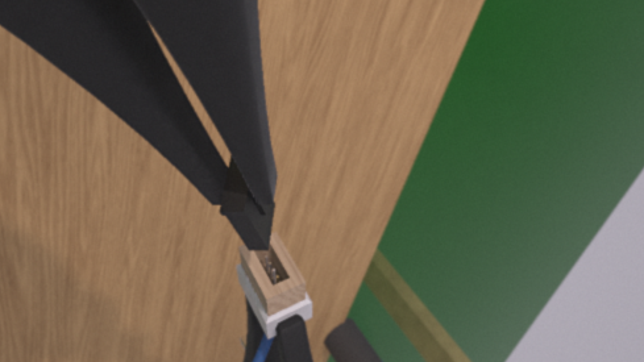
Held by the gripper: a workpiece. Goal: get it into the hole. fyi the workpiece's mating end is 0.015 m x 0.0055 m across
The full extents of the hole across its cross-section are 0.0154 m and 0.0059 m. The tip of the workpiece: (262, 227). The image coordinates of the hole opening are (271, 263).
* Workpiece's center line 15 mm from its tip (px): (248, 202)
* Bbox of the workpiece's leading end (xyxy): [249, 204, 275, 251]
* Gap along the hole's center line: 25.6 mm
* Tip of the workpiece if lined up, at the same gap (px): (267, 215)
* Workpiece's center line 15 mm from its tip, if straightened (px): (259, 193)
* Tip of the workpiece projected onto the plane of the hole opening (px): (267, 275)
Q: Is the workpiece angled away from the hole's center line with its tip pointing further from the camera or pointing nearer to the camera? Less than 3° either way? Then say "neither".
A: Further
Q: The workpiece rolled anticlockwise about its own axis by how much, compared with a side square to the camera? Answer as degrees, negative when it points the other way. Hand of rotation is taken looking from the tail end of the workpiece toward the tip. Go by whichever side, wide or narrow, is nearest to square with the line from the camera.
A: -33
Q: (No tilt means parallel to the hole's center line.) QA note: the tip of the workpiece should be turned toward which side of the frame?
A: Left
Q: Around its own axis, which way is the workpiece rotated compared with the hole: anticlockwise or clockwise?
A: Clockwise
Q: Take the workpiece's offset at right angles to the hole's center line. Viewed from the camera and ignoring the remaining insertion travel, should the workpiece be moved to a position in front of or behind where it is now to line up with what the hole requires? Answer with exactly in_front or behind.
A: behind
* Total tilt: 14°
